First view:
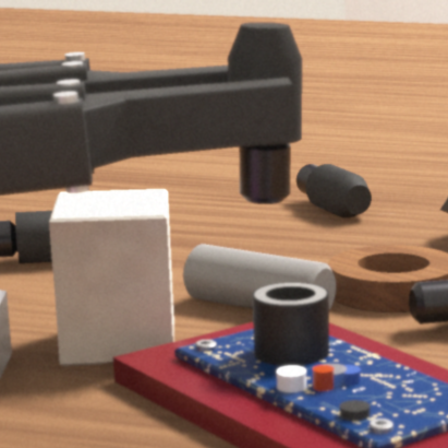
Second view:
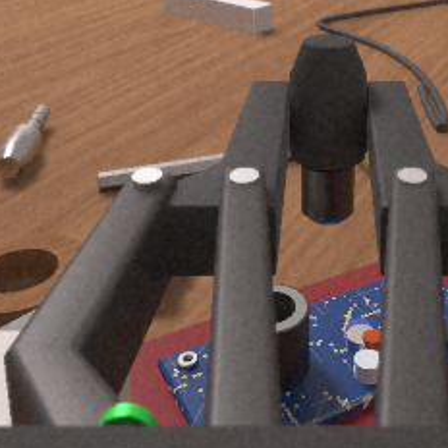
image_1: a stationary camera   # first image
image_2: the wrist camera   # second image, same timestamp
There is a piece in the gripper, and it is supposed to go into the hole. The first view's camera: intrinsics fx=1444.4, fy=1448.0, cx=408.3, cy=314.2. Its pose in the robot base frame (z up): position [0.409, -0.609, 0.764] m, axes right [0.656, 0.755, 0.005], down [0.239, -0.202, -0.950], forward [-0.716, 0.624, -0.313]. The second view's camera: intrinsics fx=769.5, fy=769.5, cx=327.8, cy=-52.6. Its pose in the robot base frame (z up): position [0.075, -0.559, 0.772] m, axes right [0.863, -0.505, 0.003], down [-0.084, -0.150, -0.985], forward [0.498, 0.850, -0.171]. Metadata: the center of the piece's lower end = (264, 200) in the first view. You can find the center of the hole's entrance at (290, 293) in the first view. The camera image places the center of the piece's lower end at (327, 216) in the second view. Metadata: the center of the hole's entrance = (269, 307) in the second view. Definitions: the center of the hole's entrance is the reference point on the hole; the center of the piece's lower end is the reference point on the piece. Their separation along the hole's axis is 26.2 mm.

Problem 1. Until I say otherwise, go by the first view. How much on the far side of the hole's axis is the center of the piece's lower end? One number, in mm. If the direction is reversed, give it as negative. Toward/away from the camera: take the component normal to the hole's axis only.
-14
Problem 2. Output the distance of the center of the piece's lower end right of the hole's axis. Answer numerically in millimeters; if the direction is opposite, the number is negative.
-5
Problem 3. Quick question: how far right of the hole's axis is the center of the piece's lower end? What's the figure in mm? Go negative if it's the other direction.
-5
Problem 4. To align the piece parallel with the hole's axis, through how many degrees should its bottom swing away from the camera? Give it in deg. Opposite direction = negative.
0
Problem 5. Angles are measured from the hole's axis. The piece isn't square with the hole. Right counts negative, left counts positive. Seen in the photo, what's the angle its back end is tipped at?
-2°
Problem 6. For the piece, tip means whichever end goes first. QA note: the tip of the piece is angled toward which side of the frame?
Left
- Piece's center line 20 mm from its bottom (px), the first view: (265, 110)
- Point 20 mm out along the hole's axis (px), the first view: (288, 211)
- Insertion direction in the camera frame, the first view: [-0.01, 0.95, 0.31]
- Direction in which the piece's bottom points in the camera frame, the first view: [-0.03, 0.95, 0.31]
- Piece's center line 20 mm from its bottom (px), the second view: (328, 126)
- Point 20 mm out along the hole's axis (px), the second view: (268, 226)
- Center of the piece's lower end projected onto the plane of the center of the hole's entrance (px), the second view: (327, 326)
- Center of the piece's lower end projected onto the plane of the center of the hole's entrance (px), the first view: (267, 312)
